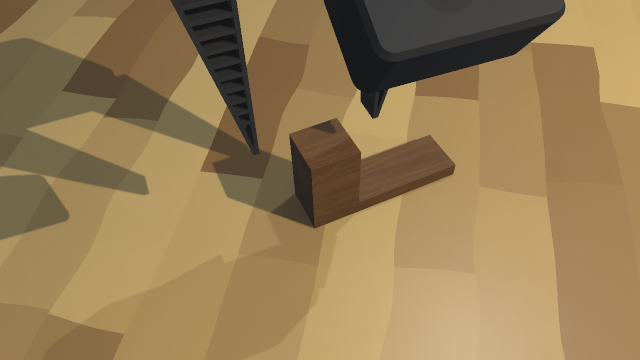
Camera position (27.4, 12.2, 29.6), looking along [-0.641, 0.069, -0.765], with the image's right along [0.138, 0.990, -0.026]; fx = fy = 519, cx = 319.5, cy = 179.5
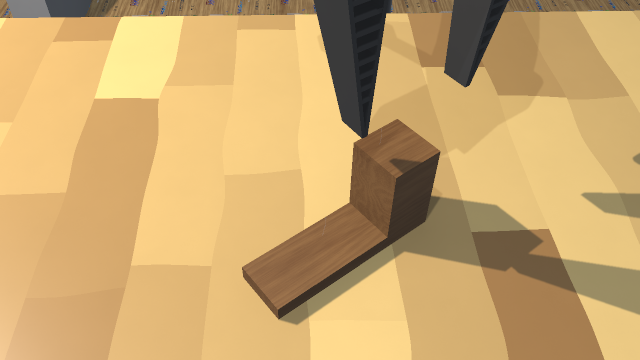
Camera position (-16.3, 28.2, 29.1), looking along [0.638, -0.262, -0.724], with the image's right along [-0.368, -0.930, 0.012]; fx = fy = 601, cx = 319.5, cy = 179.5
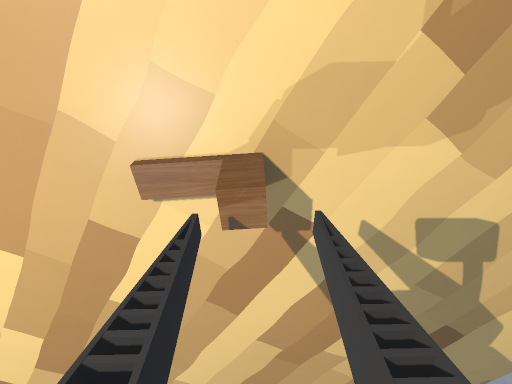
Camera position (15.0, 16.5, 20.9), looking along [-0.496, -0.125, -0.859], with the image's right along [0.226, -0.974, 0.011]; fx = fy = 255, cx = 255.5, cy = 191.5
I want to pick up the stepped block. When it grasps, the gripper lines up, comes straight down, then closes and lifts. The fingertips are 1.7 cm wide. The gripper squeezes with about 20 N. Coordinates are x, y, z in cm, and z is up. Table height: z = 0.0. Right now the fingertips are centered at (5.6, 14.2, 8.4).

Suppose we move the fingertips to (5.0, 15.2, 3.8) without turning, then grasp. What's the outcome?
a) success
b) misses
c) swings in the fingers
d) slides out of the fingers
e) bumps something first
a
